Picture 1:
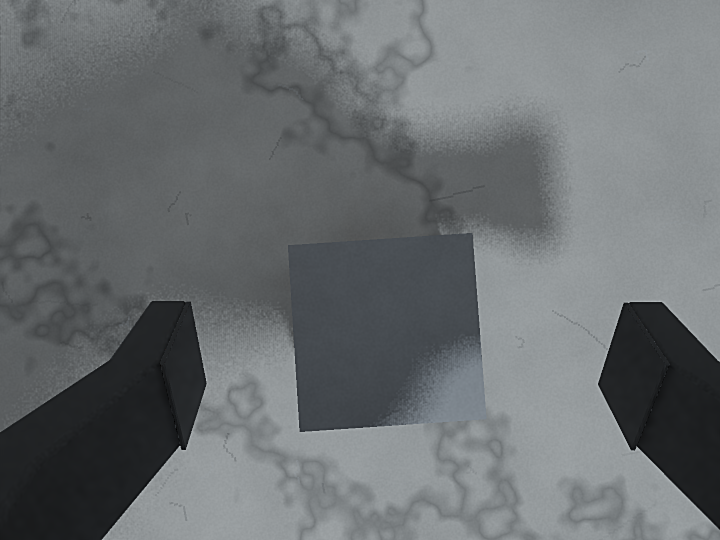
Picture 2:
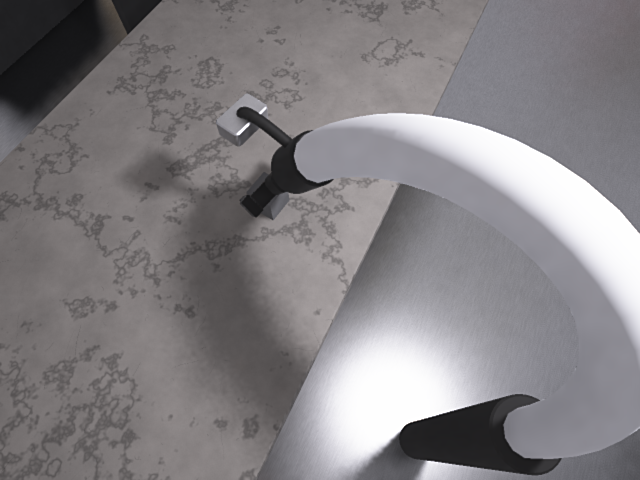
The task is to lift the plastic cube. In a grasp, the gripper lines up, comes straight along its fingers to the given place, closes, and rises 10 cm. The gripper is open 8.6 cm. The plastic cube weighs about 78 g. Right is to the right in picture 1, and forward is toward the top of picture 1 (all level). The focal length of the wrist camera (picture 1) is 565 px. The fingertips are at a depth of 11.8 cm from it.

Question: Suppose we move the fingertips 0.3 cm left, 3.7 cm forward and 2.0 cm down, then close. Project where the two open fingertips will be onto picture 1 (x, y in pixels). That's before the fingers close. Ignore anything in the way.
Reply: [211, 185] and [558, 186]

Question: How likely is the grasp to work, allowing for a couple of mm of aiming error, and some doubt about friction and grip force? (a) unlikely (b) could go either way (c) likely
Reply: b
